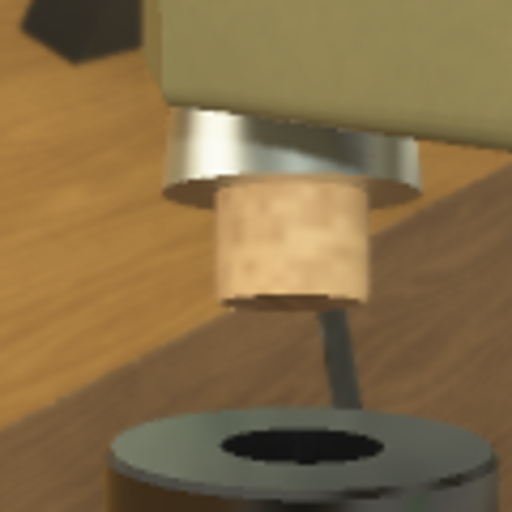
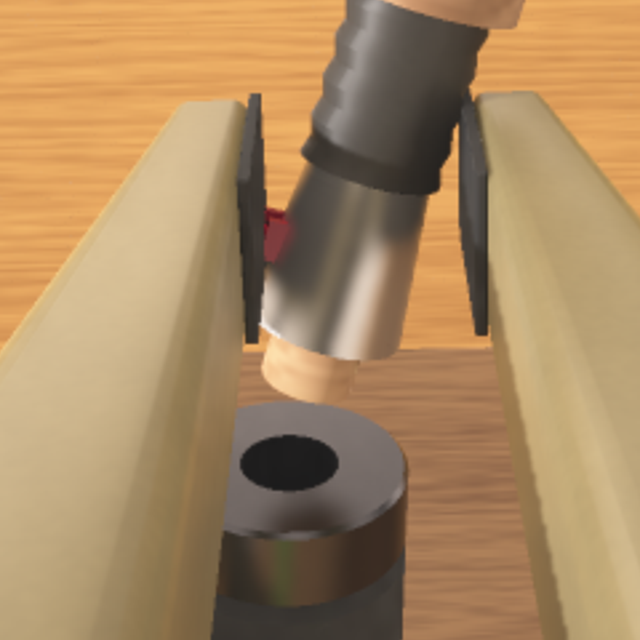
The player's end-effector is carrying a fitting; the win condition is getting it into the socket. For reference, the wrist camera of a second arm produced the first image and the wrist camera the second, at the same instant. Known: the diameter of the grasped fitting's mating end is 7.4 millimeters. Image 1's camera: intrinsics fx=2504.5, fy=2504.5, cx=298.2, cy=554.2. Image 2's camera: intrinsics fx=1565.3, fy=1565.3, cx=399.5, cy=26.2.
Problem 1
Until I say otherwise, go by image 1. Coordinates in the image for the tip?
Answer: (291, 303)

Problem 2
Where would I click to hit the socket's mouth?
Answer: (302, 445)

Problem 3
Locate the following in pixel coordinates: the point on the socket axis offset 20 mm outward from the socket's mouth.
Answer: (306, 27)

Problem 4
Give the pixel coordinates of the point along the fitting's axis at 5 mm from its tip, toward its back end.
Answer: (291, 200)

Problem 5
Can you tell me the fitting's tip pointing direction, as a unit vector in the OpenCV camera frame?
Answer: [0.00, 1.00, -0.02]

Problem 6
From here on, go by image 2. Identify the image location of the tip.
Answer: (305, 382)

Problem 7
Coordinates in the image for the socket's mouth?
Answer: (289, 462)

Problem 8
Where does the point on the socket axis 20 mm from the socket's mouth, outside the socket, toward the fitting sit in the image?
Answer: (292, 237)

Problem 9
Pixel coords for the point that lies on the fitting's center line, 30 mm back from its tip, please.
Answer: (413, 30)

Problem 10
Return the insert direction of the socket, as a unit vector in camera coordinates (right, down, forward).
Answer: [-0.03, 0.95, 0.30]

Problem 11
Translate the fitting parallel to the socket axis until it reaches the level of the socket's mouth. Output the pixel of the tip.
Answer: (304, 455)

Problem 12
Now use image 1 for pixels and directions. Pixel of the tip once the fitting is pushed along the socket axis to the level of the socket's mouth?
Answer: (290, 439)

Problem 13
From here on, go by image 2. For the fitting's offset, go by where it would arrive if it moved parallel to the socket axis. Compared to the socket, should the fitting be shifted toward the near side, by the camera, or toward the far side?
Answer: Toward the near side, 1 mm.

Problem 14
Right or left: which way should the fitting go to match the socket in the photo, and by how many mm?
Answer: Left, 1 mm

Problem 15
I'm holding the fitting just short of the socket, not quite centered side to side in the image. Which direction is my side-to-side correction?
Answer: Leftward.

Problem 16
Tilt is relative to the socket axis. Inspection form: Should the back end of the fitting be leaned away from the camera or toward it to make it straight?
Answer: The back end should be leaned 6° toward the camera.

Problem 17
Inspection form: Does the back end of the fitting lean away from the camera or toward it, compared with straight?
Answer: The back end leans 6° away from the camera.

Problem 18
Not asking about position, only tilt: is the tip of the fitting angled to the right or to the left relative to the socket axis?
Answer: Left

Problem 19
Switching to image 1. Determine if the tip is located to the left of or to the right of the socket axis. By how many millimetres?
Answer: Left, 1 mm
